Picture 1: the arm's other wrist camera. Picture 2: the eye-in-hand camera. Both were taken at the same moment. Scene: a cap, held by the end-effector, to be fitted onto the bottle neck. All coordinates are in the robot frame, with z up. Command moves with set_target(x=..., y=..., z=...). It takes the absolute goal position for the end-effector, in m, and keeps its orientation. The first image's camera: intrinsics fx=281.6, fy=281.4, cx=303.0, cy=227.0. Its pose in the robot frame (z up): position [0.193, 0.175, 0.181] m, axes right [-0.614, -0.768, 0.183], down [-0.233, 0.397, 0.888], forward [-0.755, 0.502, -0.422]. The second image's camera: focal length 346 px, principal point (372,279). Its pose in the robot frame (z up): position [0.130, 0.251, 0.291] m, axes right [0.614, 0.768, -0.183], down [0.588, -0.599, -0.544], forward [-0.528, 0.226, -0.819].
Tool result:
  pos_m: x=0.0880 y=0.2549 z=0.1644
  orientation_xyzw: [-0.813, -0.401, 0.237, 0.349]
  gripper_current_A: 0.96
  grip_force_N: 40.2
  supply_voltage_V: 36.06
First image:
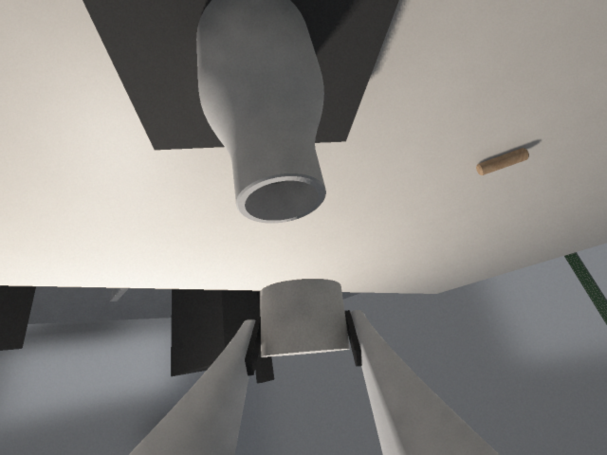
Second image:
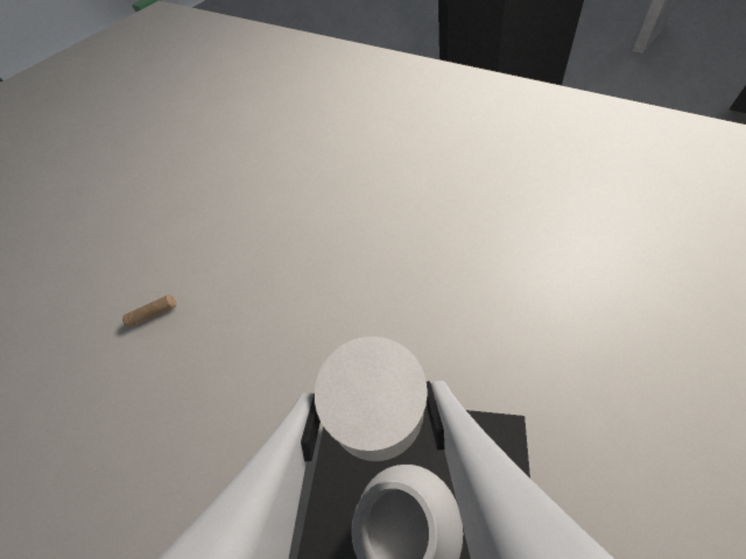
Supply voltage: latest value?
36.06 V
